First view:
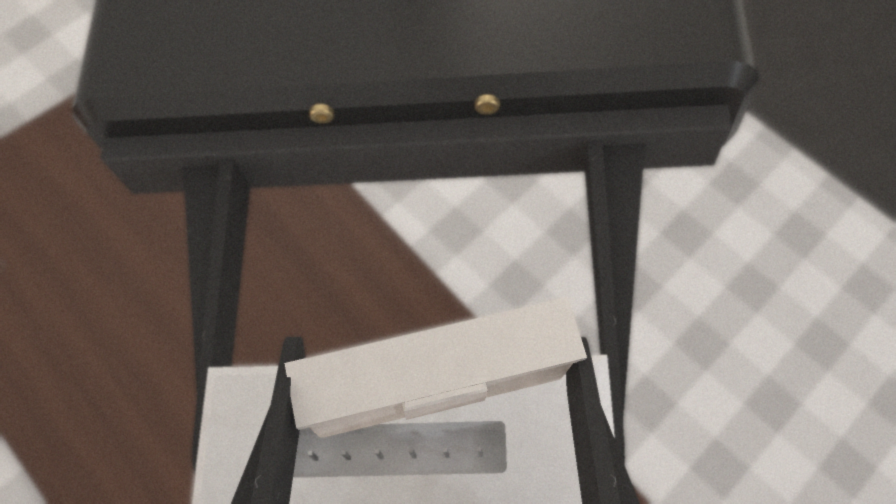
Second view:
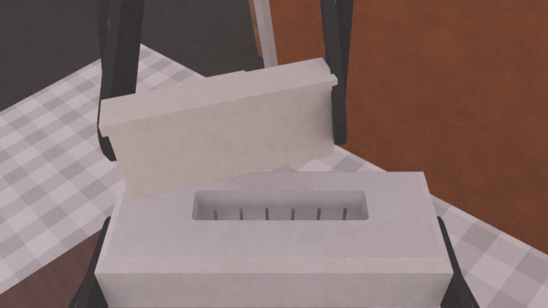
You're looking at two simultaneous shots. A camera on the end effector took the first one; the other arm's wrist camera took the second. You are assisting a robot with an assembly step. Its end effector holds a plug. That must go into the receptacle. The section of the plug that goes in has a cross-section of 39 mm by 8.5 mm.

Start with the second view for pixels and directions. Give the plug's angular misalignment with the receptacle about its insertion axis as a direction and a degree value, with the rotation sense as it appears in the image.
anticlockwise 13.2 deg
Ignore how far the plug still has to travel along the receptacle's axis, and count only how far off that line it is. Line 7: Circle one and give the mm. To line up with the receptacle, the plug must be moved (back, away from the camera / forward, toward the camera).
Back, away from the camera, 5.7 mm
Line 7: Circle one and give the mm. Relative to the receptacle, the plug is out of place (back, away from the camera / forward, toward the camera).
Forward, toward the camera, 5.7 mm
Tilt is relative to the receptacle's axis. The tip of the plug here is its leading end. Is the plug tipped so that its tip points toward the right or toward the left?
Its tip points toward the right.
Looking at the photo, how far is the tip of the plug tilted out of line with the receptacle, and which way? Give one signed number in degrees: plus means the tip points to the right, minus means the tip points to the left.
5.2°
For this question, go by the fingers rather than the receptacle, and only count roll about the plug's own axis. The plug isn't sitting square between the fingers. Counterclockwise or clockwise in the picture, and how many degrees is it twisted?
Counterclockwise, 13.6°
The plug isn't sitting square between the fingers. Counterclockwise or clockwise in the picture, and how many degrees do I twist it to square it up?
Clockwise, 13.6°
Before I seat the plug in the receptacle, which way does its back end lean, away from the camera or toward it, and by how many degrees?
Away from the camera, by 6.6 degrees.
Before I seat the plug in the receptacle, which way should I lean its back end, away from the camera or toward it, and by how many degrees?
Toward the camera, by 6.6 degrees.
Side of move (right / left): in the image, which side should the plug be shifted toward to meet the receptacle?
Right
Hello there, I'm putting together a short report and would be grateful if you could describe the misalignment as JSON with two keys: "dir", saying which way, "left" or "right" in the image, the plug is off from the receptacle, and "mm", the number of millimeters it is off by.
{"dir": "left", "mm": 9.8}
